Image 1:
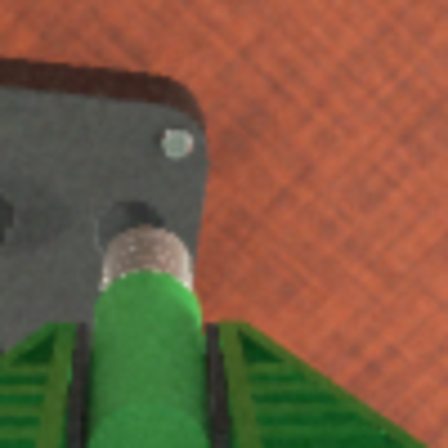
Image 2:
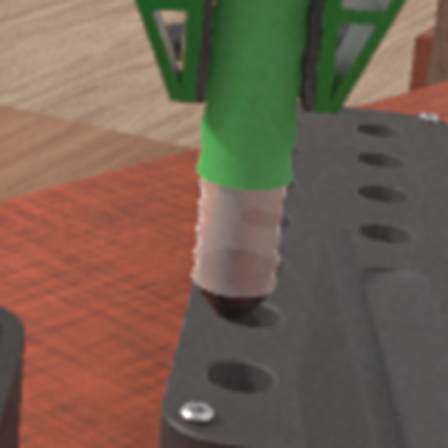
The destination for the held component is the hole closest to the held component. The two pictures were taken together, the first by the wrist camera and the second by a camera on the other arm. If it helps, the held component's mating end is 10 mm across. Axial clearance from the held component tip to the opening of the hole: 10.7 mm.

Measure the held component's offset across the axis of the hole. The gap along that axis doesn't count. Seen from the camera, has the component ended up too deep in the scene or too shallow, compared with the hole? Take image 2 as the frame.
Too shallow
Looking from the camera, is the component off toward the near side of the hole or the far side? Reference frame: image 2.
Near side
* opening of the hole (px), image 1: (130, 233)
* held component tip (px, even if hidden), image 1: (146, 252)
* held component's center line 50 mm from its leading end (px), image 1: (148, 432)
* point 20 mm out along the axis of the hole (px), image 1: (128, 287)
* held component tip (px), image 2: (230, 313)
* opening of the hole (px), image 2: (240, 375)
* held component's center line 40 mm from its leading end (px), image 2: (255, 57)
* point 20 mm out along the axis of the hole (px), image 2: (252, 254)
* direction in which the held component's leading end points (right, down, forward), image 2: [-0.05, 0.96, 0.27]
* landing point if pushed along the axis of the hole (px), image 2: (224, 378)
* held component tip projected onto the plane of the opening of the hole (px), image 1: (146, 225)
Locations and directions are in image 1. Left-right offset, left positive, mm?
-2.5 mm
